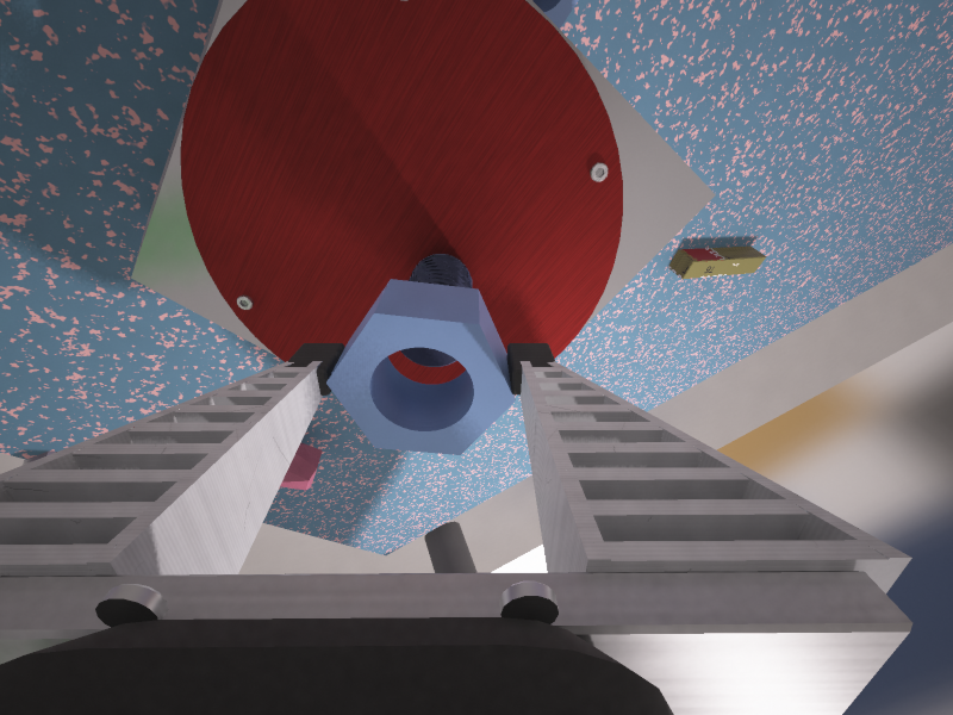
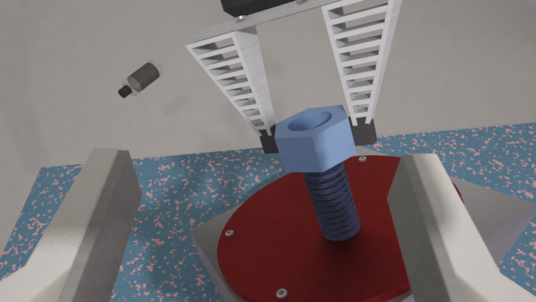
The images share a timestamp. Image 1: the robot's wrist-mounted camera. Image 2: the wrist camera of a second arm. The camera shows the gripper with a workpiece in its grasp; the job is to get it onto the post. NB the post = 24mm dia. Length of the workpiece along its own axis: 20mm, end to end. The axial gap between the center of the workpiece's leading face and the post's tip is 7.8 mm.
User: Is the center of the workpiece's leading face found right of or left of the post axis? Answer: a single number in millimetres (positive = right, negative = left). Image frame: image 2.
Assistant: 0.0

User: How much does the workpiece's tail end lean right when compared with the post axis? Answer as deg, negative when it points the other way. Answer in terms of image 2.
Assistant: 0.0

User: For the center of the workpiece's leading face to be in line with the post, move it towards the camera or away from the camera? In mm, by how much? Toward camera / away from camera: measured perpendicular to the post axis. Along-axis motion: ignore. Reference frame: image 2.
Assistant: Towards, 0.1 mm
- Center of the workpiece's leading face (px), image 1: [429, 348]
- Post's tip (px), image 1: [432, 335]
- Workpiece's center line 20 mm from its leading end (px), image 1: [422, 391]
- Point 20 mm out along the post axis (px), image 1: [425, 373]
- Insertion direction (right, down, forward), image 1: [-0.01, -0.52, 0.85]
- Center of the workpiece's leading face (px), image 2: [319, 154]
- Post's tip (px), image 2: [323, 166]
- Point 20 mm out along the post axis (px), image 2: [313, 134]
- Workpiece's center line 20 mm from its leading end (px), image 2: [309, 121]
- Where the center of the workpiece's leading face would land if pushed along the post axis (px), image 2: [323, 166]
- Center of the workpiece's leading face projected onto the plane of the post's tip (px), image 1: [432, 335]

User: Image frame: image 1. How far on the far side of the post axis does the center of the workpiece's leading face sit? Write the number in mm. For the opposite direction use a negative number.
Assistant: -0.1

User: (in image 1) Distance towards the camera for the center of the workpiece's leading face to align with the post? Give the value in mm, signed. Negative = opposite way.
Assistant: -0.1
